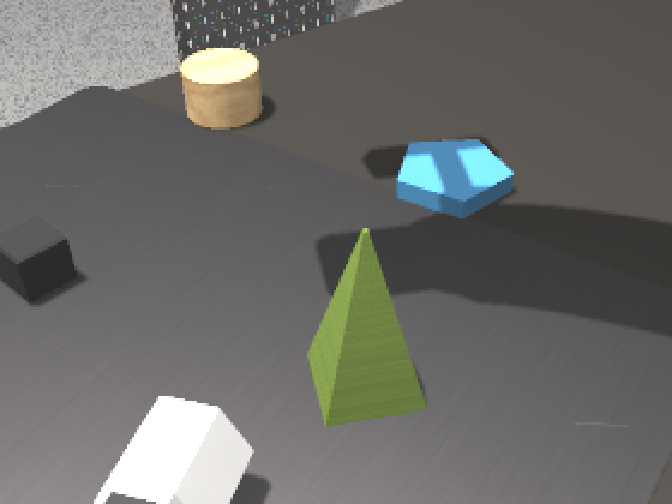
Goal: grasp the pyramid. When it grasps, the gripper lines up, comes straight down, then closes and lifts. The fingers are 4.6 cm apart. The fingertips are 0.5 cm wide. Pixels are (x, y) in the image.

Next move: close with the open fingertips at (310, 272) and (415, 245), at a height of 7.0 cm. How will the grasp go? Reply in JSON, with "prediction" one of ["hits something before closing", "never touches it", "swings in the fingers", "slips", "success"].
{"prediction": "success"}
